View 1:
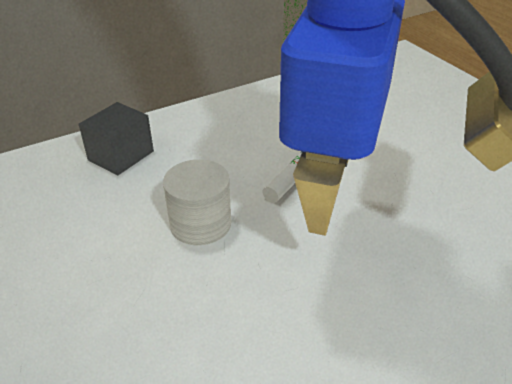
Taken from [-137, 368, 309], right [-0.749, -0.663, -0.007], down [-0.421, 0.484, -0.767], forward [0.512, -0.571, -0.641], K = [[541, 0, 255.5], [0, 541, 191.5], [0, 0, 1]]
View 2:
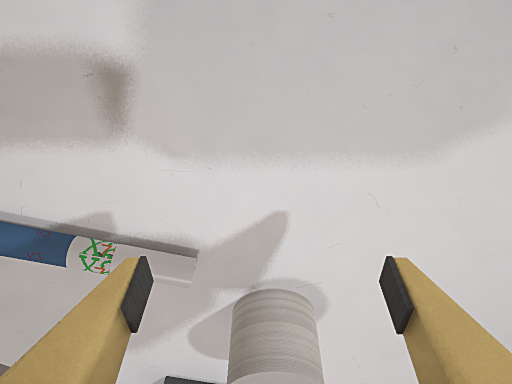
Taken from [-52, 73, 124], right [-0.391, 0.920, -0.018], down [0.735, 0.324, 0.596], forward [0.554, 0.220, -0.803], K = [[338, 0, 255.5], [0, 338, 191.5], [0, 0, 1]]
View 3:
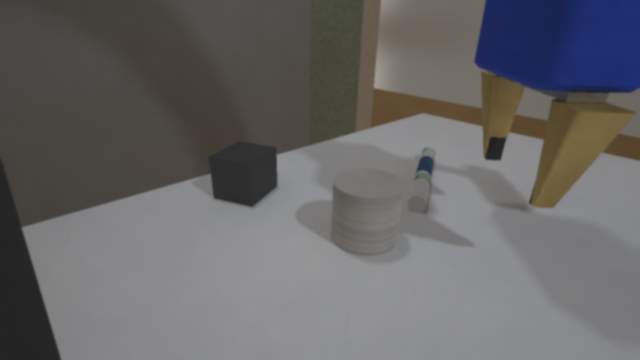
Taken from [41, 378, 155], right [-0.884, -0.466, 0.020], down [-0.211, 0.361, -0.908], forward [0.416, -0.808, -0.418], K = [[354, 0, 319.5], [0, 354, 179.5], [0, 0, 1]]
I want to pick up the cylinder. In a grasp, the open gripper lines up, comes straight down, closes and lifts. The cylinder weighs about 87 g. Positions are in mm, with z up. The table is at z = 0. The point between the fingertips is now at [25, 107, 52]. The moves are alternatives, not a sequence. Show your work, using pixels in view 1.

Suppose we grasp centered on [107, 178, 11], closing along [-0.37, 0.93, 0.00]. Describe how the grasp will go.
Open fingertips: [164, 267] and [205, 205]
Their height above the table: 11 mm
Way in: a finger hits the cylinder at [196, 169].
Answer: A finger hits the cylinder on the way in.

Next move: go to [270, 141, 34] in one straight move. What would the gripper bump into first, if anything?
Path of the gripper's tip: [329, 195] to [96, 117]
Height above the table: 52 mm to 34 mm
After 78 mm, a finger hits the cylinder at [219, 192].
Answer: The cylinder
